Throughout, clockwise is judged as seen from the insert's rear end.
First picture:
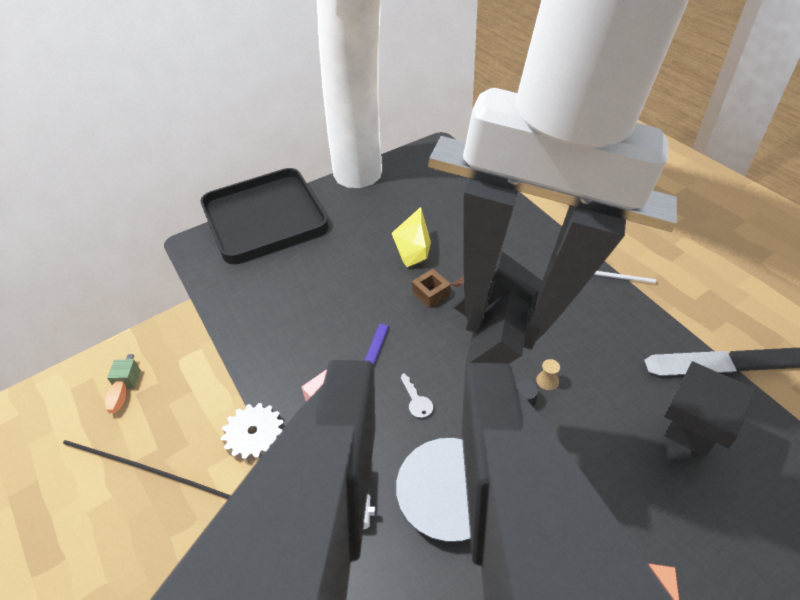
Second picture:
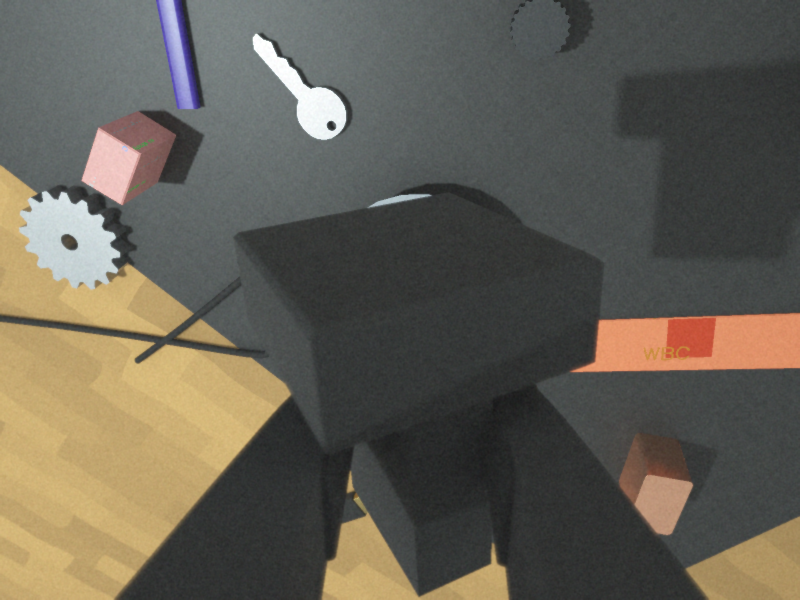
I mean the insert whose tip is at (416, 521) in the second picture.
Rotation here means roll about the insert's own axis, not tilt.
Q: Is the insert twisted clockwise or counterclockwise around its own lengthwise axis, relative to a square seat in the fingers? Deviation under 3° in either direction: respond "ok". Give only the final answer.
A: counterclockwise
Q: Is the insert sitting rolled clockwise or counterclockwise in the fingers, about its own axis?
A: counterclockwise
